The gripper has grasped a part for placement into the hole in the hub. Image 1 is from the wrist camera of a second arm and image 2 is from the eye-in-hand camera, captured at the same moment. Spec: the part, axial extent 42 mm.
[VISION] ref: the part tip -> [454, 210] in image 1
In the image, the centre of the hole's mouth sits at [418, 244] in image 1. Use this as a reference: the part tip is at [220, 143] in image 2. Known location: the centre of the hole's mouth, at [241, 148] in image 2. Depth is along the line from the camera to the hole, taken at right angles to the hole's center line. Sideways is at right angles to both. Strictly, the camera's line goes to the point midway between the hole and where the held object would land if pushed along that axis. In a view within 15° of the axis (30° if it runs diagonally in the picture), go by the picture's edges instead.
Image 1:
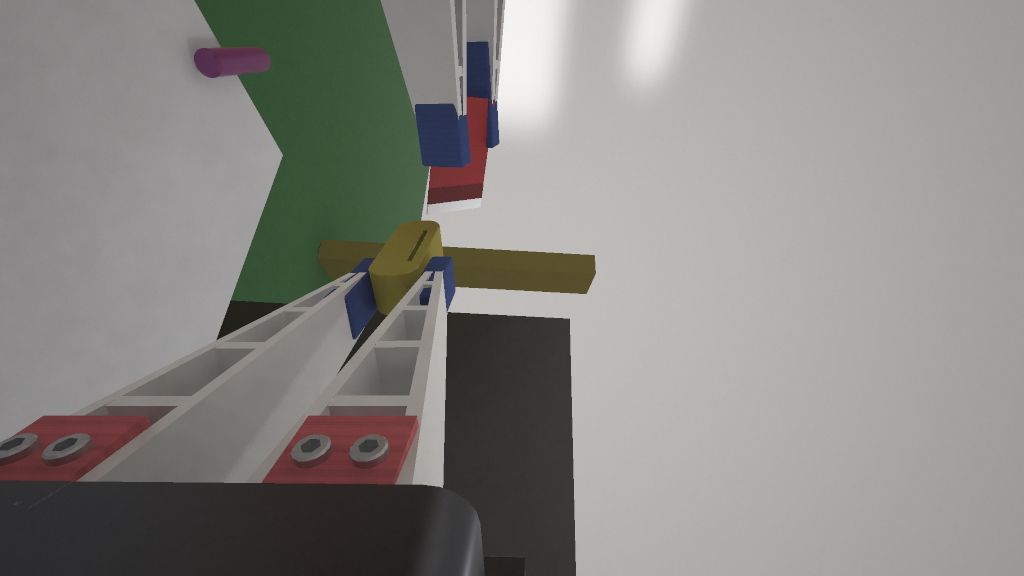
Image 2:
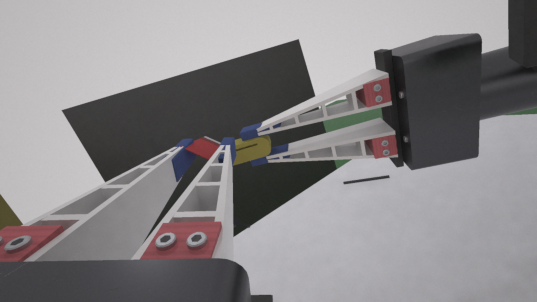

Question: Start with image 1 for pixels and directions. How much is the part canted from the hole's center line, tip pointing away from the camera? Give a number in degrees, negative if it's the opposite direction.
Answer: -1

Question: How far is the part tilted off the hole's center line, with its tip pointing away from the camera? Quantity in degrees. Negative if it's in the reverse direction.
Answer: -1

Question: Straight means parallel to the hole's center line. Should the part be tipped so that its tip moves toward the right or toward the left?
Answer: Its tip should move toward the right.

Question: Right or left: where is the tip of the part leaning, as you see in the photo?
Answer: left

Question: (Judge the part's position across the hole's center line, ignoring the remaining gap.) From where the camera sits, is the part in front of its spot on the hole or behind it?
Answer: behind

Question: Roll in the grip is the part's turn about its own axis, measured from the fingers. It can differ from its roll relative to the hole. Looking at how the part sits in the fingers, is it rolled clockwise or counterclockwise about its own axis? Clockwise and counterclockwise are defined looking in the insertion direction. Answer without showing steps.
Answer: Clockwise

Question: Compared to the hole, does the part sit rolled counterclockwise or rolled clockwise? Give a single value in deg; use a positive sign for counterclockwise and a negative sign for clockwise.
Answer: -39

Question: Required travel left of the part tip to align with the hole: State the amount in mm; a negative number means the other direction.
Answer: 15.5

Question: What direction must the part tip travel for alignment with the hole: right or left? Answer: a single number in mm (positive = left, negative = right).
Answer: 15.5
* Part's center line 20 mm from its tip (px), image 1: [460, 159]
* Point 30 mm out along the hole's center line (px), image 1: [405, 163]
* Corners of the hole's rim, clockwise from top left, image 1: [423, 229], [428, 229], [411, 260], [406, 260]
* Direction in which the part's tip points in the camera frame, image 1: [-0.16, 0.88, 0.44]
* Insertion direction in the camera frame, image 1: [0.04, 0.87, 0.49]
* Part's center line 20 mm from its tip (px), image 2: [211, 148]
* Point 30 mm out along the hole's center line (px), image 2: [236, 164]
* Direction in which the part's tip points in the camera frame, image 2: [0.14, -0.22, 0.97]
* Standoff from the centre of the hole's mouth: 8.3 mm
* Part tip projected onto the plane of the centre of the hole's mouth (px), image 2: [222, 139]
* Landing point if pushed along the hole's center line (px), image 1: [457, 230]

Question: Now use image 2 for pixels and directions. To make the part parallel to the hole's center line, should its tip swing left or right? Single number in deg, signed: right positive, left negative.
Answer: -10

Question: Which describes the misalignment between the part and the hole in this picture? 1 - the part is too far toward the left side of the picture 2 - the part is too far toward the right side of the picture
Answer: 1
